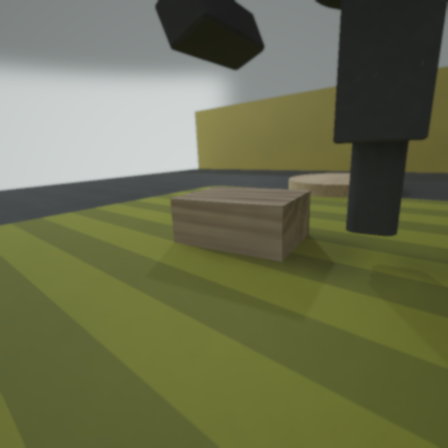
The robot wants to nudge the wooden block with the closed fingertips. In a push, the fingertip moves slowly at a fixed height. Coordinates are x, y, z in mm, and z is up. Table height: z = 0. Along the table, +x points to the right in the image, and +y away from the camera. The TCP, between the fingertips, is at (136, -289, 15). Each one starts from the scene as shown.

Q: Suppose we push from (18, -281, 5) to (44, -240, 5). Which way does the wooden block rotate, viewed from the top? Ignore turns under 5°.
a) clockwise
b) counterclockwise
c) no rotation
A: a

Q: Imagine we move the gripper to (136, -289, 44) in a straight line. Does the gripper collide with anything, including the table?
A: No

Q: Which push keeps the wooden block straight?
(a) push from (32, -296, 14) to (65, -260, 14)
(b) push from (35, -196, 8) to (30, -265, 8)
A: (a)

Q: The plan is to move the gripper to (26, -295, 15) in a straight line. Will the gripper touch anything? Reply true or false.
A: true

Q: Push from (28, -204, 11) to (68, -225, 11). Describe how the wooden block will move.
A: It slides, and turns clockwise by about 15° (seen from above).

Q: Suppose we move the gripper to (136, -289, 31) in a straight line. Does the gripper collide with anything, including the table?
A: No
